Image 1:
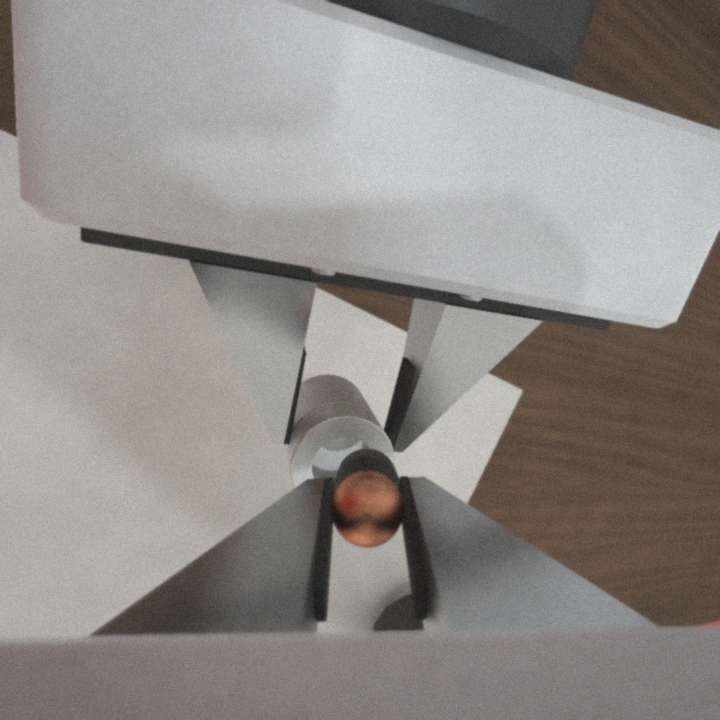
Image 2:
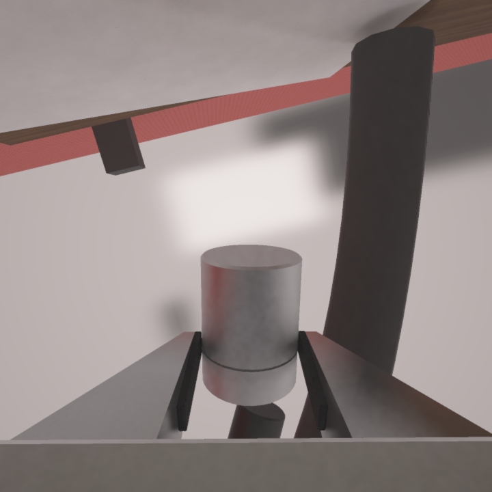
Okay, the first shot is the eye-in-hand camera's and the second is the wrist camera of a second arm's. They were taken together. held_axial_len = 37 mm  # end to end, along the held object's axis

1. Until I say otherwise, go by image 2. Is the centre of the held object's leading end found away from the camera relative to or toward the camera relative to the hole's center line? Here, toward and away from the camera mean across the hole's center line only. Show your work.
Image 2: leading end at x=261, y=406, hole at x=249, y=374
Image 1: leading end at x=366, y=478, hole at x=343, y=466
Let g be the gap along the axis, d the offset away from image 2's camera, and s the offset to the right in image 2
s ≈ 4.2 mm
In image 2 it looks 9.3 mm out along the axis: 0.83 g - 0.56 d + 0.01 s = 9.3
In image 1 it looks 5.0 mm out along the axis: 0.5 g + 0.79 d + 0.36 s = 5.0
Solving: g = 9.9 mm, d = -1.9 mm
=> Toward
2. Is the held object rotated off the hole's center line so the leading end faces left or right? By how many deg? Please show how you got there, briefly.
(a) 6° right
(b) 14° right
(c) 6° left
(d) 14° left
Leading end at x=261, y=406
10 mm back along its center line: x=253, y=438
If it were straight, that would be at x=261, y=433
The difference has a component of 7.7 px left
At about 3.16 px/mm, that's 7.7 / 3.16 = 2.4 mm
Its rear end leans asin(2.4 / 10) = 14° that way, so its leading end points right
=> b
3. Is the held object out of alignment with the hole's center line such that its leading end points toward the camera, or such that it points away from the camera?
Away
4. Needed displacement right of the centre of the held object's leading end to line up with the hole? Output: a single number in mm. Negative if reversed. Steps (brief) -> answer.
Leading end at x=261, y=406, hole at x=249, y=374
Gap along the axis ≈ 9.8 mm
Pushed straight in, it lands at x=262, y=378
Its miss has a component of 13.5 px right
Scale that way ≈ 3.2 px/mm
Offset = 13.5 / 3.2 = 4.2 mm
=> -4.2
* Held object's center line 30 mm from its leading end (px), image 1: x=367, y=508
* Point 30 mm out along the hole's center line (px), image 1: x=366, y=533
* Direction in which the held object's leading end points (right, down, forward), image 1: [0.01, 0.06, 1.00]
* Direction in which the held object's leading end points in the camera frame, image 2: [0.27, -0.96, 0.10]
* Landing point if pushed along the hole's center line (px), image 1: x=359, y=460
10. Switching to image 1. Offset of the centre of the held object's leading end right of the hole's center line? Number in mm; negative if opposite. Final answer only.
4.6
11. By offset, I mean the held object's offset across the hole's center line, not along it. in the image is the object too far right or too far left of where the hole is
too far right
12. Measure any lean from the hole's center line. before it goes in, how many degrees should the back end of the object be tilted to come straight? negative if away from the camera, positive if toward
-22°
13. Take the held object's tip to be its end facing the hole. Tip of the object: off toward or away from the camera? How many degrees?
Away, 22°
